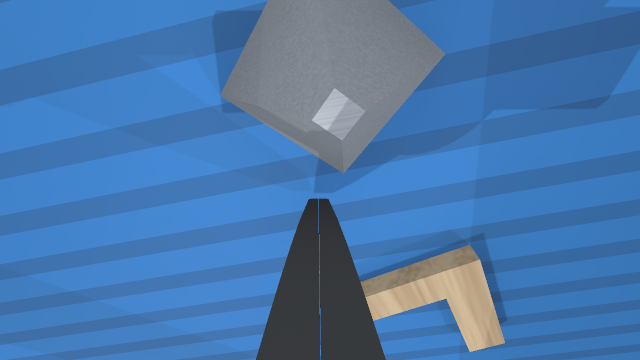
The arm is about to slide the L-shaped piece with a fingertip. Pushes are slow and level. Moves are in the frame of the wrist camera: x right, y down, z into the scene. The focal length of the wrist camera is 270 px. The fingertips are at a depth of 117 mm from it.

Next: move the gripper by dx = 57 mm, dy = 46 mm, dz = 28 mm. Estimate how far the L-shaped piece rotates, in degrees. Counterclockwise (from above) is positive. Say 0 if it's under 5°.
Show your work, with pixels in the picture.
The push goes from (318, 201) to (425, 283).
In the picture, it goes mostly right.
The center of mass is at (444, 299).
The push's line passes through the center of mass.
Pushing right, through the center of mass, slides it with almost no turn.
Answer: 0
